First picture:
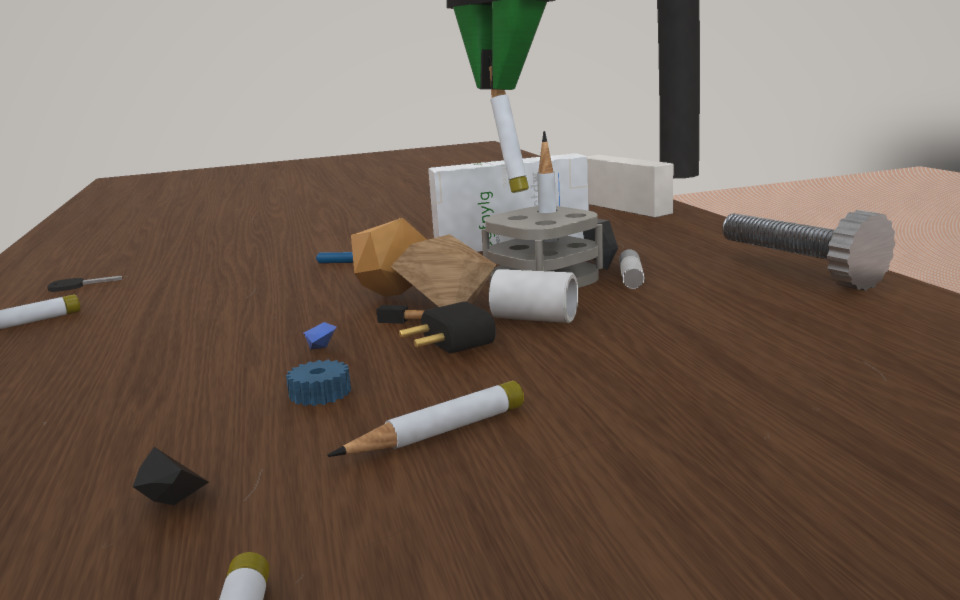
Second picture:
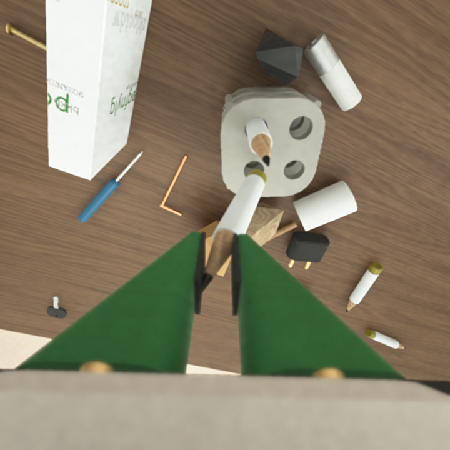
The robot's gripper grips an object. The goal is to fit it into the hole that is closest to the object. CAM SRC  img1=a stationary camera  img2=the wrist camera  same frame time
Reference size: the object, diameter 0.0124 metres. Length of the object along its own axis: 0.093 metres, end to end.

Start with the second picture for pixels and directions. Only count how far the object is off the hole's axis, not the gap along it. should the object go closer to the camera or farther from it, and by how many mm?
farther from the camera, 3.1 mm
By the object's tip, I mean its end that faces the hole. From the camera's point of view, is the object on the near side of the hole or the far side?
The near side.
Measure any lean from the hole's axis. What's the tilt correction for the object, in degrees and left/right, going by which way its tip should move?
16° left
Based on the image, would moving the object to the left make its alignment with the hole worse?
No
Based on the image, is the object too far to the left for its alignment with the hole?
No
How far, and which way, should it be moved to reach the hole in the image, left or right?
1.1 mm left
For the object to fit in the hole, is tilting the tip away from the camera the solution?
No
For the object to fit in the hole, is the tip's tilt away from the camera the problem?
Yes
